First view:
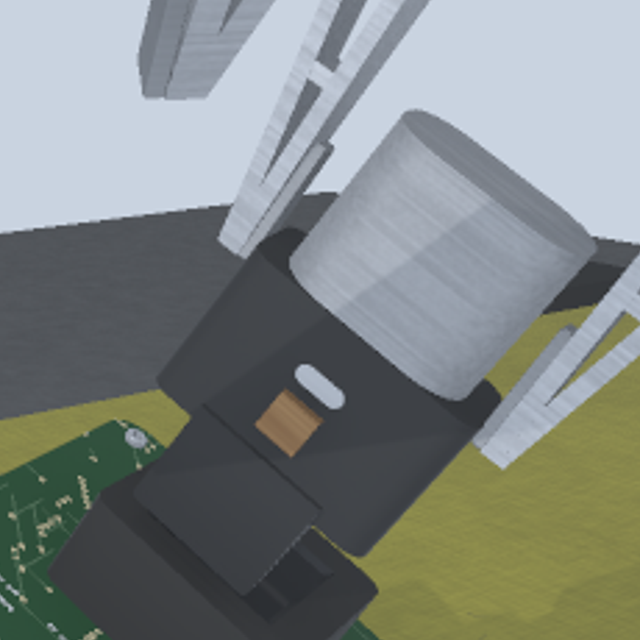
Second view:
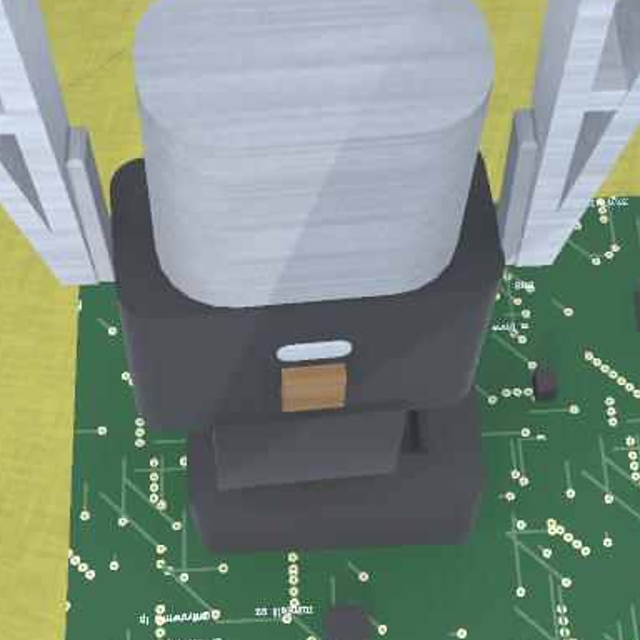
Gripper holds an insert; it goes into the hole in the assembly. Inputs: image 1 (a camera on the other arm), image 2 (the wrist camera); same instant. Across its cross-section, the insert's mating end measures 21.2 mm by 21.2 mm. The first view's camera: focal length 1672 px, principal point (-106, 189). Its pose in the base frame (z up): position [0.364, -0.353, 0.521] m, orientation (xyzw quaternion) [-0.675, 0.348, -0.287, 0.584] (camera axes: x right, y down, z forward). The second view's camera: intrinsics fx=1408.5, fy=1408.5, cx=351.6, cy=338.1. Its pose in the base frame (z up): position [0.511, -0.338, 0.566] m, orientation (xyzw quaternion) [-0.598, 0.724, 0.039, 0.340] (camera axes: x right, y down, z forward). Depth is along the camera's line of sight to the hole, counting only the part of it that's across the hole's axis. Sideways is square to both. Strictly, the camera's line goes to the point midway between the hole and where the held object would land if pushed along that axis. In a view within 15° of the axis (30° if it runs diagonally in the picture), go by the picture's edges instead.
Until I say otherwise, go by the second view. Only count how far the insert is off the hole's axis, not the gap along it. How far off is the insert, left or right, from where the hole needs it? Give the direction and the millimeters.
4 mm left

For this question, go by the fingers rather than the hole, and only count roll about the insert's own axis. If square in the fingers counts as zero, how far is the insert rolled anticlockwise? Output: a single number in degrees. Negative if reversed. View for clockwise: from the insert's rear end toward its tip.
4

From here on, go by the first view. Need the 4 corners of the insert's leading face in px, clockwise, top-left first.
(133, 496), (186, 456), (288, 547), (241, 595)

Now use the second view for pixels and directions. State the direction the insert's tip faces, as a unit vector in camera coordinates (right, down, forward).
[-0.06, 0.48, 0.88]

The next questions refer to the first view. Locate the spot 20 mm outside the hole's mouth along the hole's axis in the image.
(314, 448)

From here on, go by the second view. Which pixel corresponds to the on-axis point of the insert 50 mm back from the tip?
(308, 169)

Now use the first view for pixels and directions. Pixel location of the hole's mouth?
(242, 543)

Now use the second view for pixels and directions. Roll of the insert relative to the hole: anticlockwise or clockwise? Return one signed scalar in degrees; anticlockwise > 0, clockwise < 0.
4

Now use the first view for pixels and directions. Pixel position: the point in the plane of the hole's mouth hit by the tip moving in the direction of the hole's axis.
(203, 534)

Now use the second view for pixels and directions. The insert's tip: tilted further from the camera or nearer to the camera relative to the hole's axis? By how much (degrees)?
Nearer, 2 degrees

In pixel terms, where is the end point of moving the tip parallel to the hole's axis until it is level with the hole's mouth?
(297, 413)

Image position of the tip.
(297, 405)

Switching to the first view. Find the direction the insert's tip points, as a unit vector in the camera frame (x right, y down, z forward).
[-0.48, 0.76, 0.44]

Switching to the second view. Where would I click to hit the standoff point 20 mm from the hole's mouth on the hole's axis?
(329, 296)

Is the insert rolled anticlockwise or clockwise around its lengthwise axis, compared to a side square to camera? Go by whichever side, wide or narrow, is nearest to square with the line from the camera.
Anticlockwise

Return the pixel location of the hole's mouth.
(330, 370)

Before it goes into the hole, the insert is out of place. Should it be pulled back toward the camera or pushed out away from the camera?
Pushed out

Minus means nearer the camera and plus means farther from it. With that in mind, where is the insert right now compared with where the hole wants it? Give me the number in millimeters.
-6 mm

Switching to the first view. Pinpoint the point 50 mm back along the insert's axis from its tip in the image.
(420, 273)

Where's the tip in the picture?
(212, 522)

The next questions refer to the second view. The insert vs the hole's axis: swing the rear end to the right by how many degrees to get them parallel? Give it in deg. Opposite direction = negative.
-3

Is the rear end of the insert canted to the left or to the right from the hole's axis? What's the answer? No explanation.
Right

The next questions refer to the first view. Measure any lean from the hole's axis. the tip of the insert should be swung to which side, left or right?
right

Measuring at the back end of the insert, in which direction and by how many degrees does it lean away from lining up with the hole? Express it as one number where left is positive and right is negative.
-3°
